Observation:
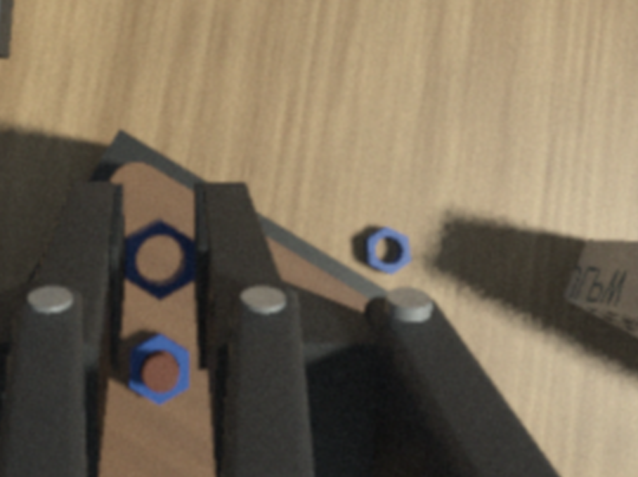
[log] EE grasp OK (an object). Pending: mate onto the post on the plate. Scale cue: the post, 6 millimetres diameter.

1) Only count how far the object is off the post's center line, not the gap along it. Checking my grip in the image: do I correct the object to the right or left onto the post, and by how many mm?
Right, 1.3 mm
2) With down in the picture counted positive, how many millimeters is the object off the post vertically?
-19.1 mm
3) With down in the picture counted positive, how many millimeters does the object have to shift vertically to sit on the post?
19.1 mm
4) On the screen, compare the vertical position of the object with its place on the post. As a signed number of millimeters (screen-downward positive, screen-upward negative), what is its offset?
-19.1 mm
